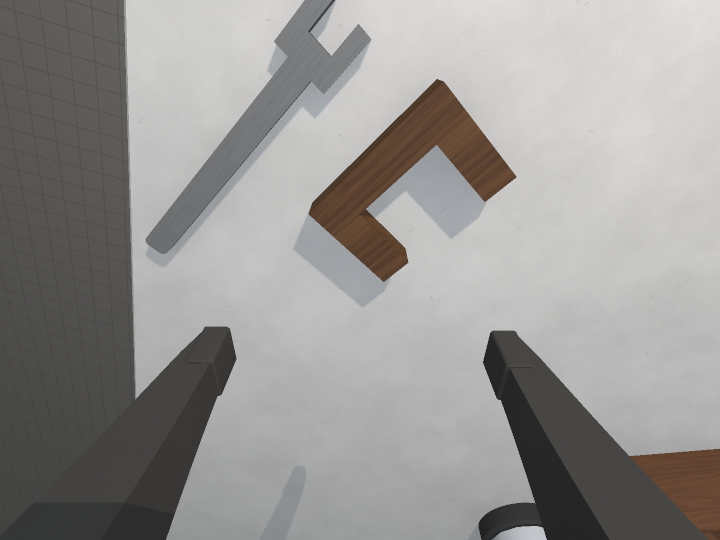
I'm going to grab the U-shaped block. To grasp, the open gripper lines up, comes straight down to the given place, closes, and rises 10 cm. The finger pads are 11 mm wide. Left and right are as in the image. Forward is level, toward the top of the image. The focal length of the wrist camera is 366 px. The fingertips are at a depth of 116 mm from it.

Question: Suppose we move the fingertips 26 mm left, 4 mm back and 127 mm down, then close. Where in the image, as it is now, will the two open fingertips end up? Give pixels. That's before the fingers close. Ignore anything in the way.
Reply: (256, 208) and (384, 210)

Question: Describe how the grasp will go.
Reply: It's held firmly, and lifts cleanly.

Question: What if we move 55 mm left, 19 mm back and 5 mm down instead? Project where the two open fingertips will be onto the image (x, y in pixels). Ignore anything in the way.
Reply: (94, 374) and (318, 377)

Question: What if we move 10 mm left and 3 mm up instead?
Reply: (198, 349) and (455, 353)

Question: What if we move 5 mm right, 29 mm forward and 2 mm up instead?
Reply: (232, 266) and (526, 270)

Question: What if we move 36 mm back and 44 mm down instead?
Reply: (276, 337) and (445, 340)

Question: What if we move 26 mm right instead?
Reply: (315, 343) and (567, 347)

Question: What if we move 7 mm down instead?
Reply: (240, 328) and (480, 331)

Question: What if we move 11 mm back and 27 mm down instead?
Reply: (259, 318) and (461, 320)

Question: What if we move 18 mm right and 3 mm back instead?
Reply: (291, 350) and (541, 353)
